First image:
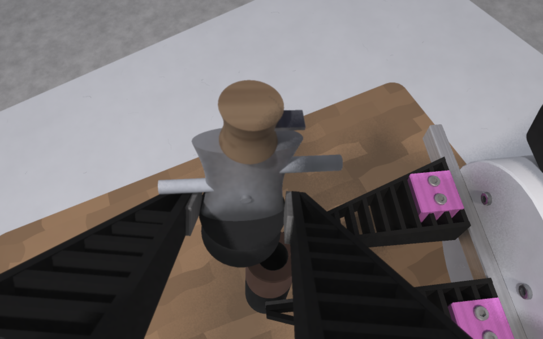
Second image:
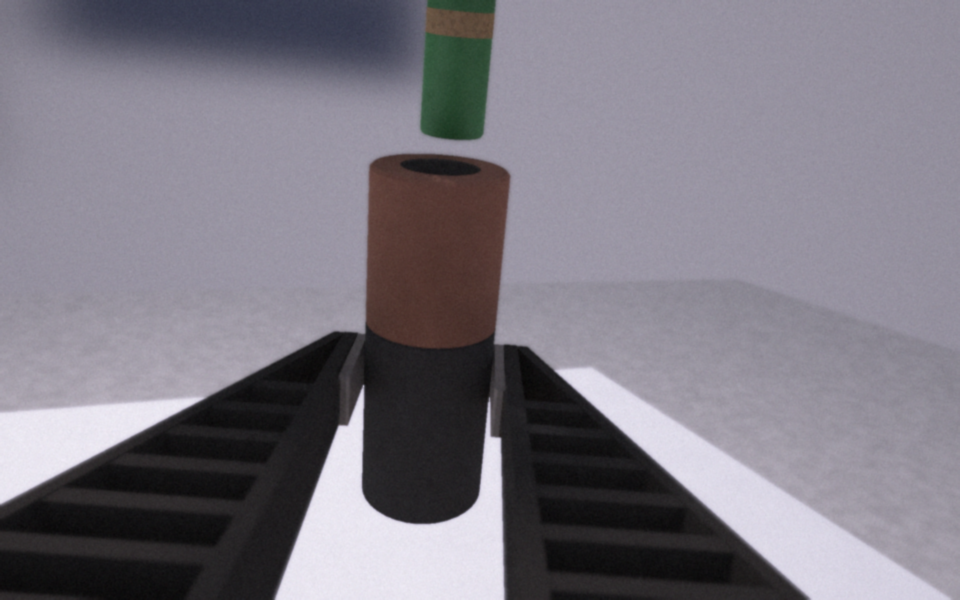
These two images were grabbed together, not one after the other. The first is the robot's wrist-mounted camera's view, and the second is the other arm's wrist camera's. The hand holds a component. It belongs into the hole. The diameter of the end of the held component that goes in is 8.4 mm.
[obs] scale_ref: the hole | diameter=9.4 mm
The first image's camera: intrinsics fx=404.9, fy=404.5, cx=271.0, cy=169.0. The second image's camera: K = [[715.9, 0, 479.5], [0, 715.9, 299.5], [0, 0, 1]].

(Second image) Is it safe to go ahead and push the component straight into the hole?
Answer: No. Tilt the component's rear end 2° away from the camera, pivoting on its tip. Move the component 1.1 mm left and 10.2 mm toward the camera. Then guide it straight in.
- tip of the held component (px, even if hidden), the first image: (239, 253)
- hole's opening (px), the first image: (272, 255)
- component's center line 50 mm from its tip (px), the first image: (246, 166)
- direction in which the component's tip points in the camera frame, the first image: [-0.09, 0.52, 0.85]
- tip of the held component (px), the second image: (451, 133)
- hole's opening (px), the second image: (440, 166)
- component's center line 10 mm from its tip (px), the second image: (457, 54)
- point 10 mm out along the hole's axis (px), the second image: (445, 79)
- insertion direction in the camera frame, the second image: [-0.08, 0.92, 0.37]
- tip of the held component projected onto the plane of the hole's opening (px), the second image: (450, 151)
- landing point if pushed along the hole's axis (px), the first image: (239, 256)
